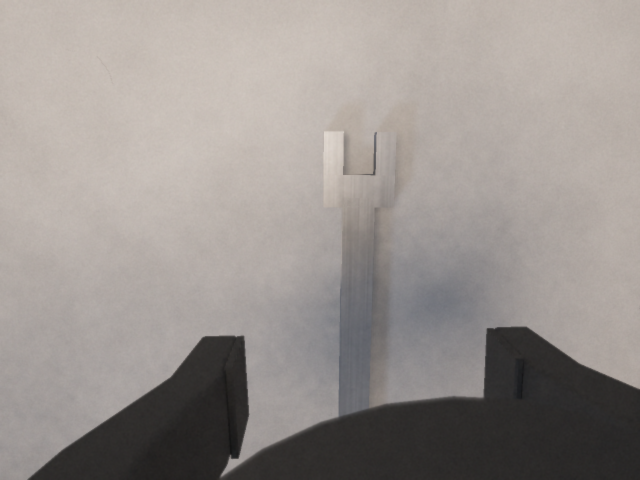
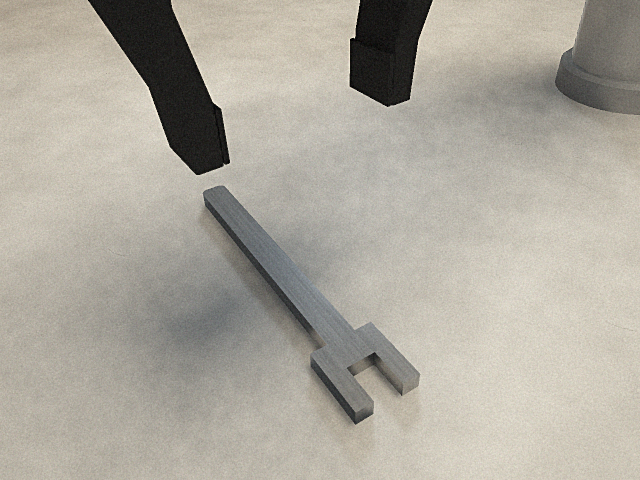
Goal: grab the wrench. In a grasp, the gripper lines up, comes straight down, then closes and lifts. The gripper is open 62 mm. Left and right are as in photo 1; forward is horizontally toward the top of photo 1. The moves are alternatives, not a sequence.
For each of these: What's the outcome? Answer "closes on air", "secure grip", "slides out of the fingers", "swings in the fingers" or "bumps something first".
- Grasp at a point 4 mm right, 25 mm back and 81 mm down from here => secure grip
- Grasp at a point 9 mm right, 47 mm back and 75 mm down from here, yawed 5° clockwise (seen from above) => closes on air
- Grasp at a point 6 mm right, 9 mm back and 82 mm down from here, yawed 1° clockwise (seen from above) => secure grip
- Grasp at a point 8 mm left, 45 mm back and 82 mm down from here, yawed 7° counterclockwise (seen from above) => secure grip
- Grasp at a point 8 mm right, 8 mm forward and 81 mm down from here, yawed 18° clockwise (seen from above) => secure grip
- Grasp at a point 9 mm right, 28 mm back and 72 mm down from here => closes on air
